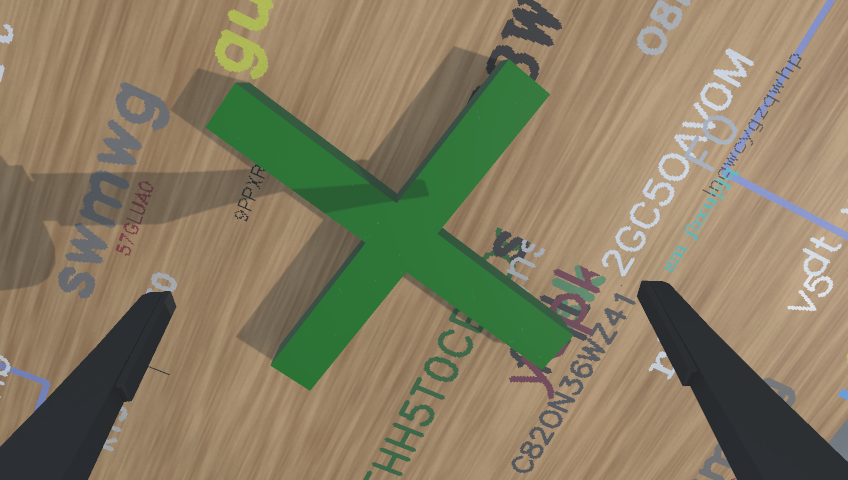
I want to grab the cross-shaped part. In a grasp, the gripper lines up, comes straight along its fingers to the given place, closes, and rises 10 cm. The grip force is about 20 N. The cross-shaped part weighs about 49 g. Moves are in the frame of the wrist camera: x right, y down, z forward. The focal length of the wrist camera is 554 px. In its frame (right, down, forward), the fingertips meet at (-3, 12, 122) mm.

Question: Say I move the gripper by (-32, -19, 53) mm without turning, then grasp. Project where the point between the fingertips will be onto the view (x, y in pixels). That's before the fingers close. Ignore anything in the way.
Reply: (314, 216)

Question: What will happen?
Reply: It's held firmly, and lifts cleanly.

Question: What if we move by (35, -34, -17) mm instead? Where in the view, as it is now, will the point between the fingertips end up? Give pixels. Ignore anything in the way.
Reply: (593, 123)

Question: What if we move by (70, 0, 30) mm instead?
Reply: (667, 282)
